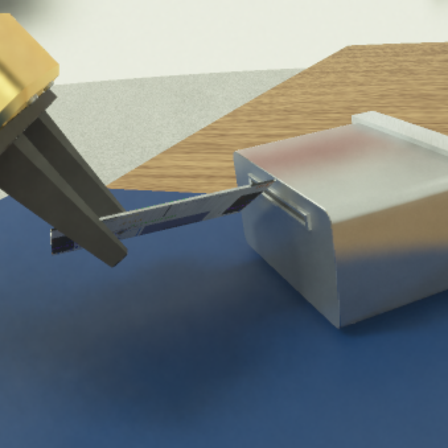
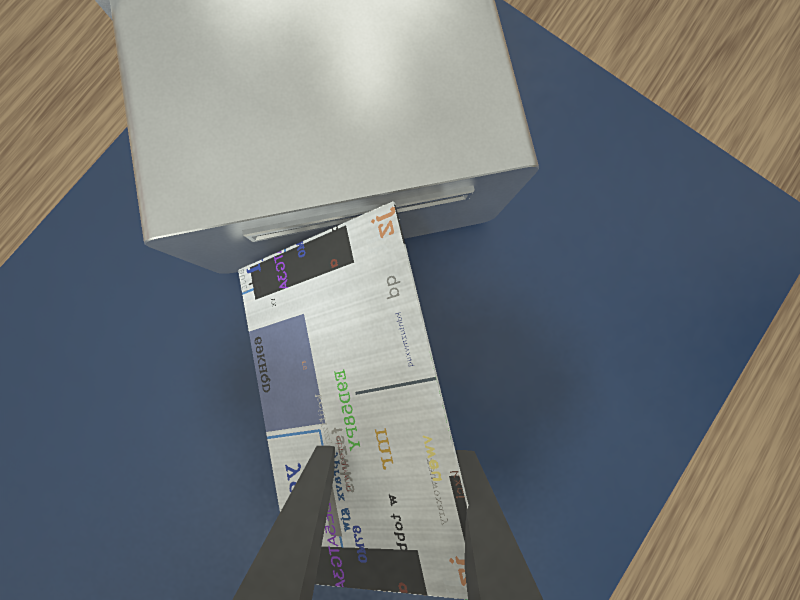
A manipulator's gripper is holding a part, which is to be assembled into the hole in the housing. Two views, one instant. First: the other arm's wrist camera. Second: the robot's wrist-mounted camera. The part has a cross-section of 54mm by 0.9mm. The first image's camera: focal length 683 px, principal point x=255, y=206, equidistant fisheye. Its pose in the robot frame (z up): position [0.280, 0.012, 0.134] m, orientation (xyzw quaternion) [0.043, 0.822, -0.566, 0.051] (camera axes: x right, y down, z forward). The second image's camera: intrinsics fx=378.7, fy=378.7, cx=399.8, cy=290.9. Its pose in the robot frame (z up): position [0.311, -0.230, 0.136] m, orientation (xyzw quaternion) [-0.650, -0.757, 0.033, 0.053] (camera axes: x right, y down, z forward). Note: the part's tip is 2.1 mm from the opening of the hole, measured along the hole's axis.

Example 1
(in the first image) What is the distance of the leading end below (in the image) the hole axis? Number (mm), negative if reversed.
-2.9

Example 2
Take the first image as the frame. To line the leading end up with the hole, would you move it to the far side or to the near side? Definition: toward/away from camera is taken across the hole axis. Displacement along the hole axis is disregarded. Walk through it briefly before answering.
The first image: leading end at x=256, y=197, hole at x=274, y=199
The second image: leading end at x=307, y=239, hole at x=362, y=217
Let g be the gap along the axis, d the offset away from the first image's camera, and s the offset downward in the first image
s ≈ -2.9 mm
In the first image it looks 6.9 mm out along the axis: 0.95 g + 0.33 d = 6.9
In the second image it looks -15.3 mm across the axis (right is positive): -0.93 d + 0.36 s = -15.3
Solving: g = 1.9 mm, d = 15.3 mm
Answer: near side

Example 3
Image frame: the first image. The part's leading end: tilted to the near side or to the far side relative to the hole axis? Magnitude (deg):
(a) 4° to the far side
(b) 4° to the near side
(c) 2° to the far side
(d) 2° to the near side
c

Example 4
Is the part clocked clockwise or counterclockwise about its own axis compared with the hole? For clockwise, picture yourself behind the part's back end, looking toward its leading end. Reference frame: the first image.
counterclockwise

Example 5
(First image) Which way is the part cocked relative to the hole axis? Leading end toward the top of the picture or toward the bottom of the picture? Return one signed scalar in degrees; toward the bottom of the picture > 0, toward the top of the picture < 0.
2

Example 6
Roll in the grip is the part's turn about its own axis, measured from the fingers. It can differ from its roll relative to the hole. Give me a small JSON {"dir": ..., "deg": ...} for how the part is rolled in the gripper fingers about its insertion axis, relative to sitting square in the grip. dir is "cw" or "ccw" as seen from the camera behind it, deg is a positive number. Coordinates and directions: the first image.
{"dir": "ccw", "deg": 29}
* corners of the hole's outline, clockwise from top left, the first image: x=249, y=179, x=303, y=218, x=303, y=223, x=250, y=184
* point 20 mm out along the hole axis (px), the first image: x=227, y=212
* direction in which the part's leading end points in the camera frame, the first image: [0.92, -0.21, 0.33]
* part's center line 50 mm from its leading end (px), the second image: x=346, y=431
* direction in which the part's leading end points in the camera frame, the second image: [-0.23, -0.96, 0.15]
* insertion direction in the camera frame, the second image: [-0.21, -0.97, 0.11]
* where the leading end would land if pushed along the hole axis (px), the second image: x=306, y=231
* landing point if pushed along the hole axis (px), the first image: x=261, y=195
